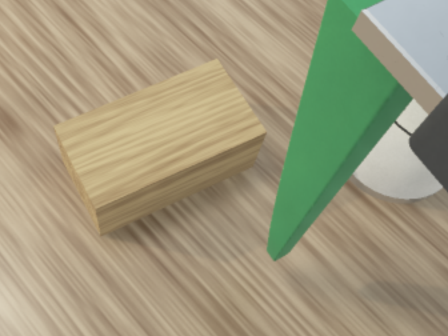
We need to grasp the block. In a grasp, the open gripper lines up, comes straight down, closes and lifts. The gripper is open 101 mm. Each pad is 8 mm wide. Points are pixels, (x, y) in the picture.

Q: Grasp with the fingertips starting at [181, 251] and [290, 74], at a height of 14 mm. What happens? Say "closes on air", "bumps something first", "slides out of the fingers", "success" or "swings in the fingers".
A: slides out of the fingers
